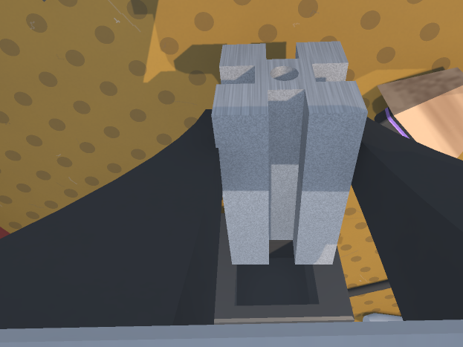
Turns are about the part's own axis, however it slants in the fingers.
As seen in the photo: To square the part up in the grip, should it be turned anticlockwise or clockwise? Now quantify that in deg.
anticlockwise, 2°
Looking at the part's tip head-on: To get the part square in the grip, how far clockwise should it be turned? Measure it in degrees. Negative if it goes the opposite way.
2
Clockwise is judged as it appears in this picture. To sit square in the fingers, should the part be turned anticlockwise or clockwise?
anticlockwise
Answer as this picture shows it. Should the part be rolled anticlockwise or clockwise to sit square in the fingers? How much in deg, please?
anticlockwise, 2°
